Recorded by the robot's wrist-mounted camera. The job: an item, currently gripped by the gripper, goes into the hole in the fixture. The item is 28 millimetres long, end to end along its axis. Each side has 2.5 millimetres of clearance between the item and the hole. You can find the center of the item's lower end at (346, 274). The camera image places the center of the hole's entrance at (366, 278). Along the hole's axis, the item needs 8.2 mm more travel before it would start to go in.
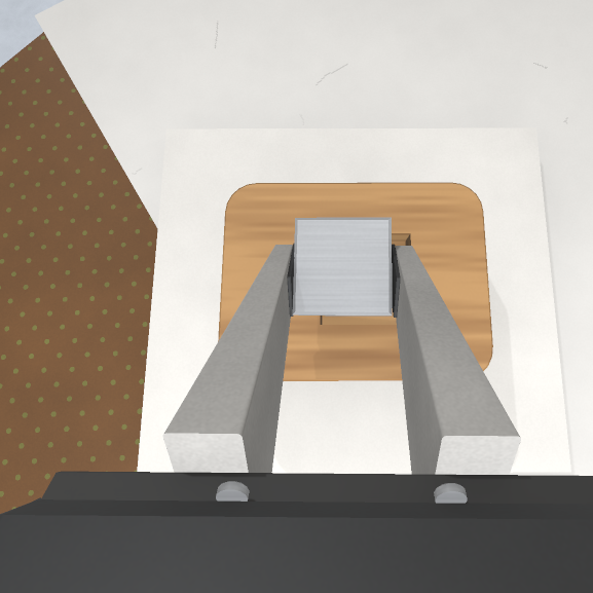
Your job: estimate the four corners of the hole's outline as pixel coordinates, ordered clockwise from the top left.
(320, 233), (410, 233), (413, 324), (320, 324)
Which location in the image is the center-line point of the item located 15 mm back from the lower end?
(344, 269)
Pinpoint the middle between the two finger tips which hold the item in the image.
(343, 262)
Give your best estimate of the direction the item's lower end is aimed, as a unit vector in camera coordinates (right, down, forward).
[0.05, 0.18, 0.98]
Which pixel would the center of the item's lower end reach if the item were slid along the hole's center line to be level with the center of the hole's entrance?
(346, 277)
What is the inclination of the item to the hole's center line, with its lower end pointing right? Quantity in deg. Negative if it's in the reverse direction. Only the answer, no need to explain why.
3
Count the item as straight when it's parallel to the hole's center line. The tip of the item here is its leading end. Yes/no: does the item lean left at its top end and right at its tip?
yes
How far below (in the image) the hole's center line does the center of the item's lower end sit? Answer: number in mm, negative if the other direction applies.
-0.2
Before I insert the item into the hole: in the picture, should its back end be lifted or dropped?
Lifted
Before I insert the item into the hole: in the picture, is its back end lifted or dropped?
Dropped
